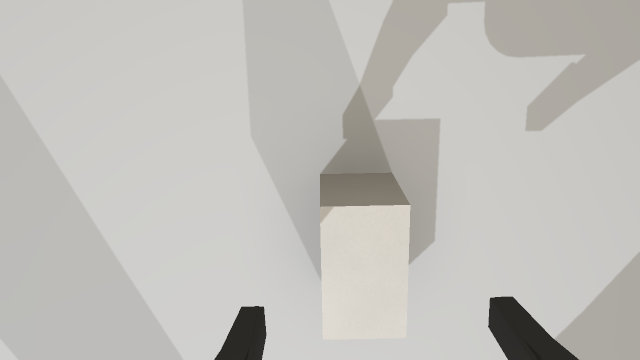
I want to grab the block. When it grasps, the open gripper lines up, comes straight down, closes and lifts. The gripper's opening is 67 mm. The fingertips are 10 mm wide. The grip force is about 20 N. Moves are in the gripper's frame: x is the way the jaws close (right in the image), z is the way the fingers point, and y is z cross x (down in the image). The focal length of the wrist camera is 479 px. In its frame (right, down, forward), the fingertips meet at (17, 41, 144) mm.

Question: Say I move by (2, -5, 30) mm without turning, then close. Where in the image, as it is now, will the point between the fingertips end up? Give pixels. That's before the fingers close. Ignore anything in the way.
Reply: (371, 258)

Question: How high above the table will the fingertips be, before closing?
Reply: 54 mm

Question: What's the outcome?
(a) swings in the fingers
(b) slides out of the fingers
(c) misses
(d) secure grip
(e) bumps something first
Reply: c

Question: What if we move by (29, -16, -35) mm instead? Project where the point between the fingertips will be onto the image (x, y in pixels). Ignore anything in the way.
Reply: (524, 332)

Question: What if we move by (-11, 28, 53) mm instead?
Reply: (337, 307)

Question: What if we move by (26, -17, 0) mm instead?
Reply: (465, 261)

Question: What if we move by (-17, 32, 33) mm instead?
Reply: (322, 344)

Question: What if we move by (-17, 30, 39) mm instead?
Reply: (324, 331)

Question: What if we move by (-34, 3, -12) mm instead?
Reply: (261, 352)
